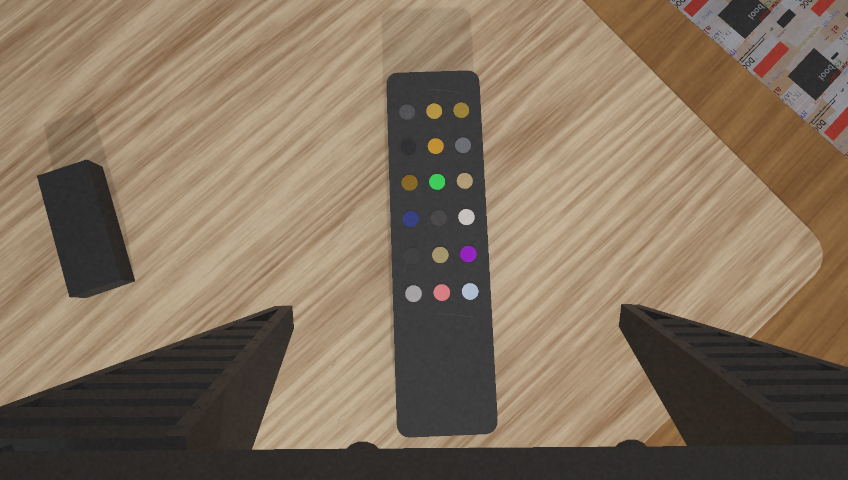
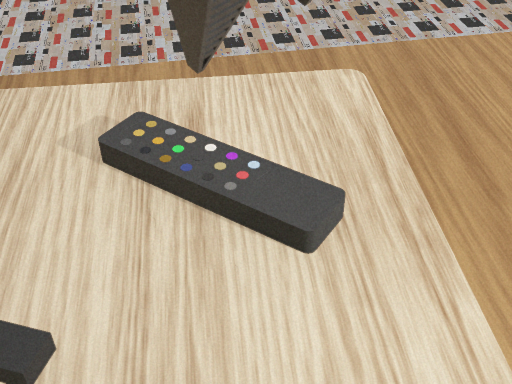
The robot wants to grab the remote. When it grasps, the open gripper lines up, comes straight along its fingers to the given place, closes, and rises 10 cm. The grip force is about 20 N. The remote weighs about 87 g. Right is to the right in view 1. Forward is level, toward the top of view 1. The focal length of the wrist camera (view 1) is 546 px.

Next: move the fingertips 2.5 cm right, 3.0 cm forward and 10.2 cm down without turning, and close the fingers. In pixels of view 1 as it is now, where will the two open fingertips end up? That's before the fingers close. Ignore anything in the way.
[402, 246] and [588, 246]

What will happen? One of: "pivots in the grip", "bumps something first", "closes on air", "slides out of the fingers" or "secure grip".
bumps something first
